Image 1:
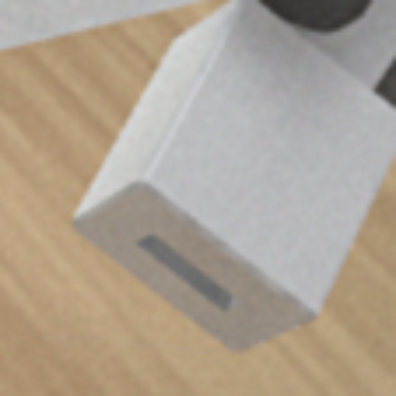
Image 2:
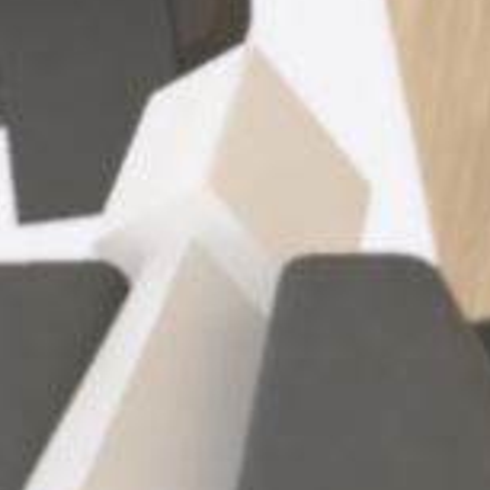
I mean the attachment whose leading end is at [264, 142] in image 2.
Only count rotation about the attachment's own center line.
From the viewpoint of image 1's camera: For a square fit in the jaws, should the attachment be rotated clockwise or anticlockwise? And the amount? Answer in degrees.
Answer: anticlockwise, 31°
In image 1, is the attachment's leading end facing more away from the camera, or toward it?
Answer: toward
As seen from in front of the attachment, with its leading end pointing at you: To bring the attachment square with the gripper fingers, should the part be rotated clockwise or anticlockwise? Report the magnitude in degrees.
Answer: anticlockwise, 31°
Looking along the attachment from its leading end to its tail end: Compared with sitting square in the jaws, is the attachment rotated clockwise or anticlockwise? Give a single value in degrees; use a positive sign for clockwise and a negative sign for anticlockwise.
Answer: 31
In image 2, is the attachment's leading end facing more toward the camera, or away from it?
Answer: away
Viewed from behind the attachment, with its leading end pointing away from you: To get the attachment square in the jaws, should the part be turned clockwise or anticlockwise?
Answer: clockwise
